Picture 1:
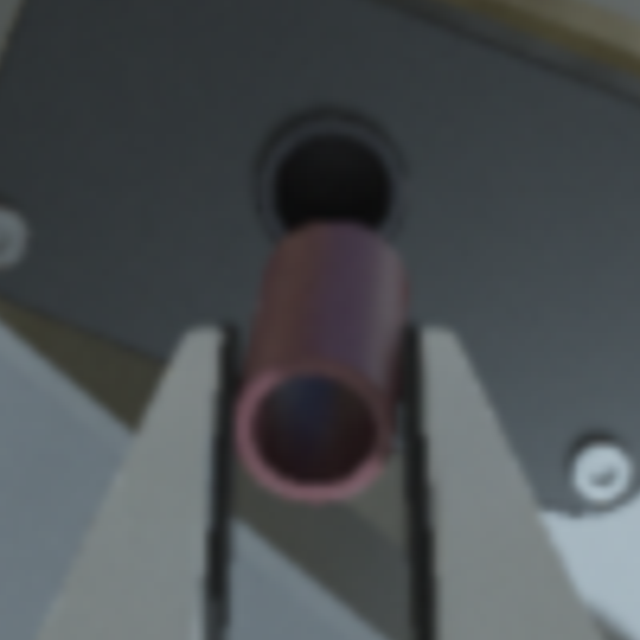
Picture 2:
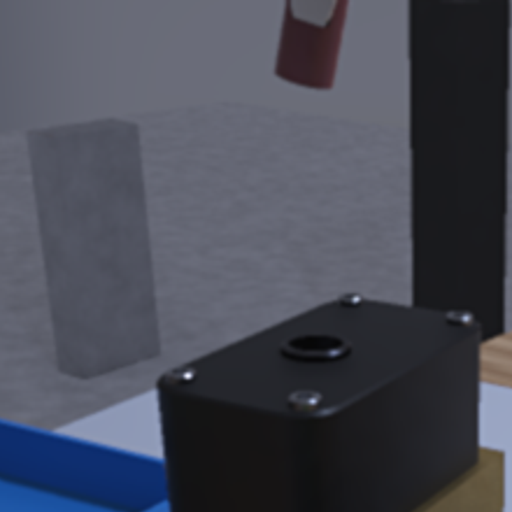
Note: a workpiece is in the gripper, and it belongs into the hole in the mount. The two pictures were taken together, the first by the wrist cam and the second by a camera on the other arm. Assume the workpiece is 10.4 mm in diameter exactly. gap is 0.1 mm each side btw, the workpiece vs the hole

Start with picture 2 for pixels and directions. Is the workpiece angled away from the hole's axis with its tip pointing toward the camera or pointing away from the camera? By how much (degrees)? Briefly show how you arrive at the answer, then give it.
If it were straight, the workpiece would be seen about 83° from end-on
It's seen about 76° from end-on
Its back end leans 83 - 76 = 7° toward the camera, so its tip points away from the camera
Answer: Away, 7°
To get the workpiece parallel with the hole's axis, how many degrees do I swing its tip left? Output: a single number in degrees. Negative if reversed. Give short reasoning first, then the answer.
Tip at [303, 79]
10 mm back along its center line: [314, 20]
If it were straight, that would be at [300, 17]
The difference has a component of 13.1 px right
At about 5.92 px/mm, that's 13.1 / 5.92 = 2.2 mm
Its back end leans asin(2.2 / 10) = 13° that way, so its tip points left
Answer: -13
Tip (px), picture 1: [335, 290]
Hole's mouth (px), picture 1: [332, 193]
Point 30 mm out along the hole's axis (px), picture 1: [333, 249]
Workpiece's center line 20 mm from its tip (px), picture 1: [315, 416]
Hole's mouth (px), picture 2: [315, 343]
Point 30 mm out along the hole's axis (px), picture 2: [308, 183]
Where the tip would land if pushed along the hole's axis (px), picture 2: [316, 343]
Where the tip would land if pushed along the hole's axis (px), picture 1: [332, 193]
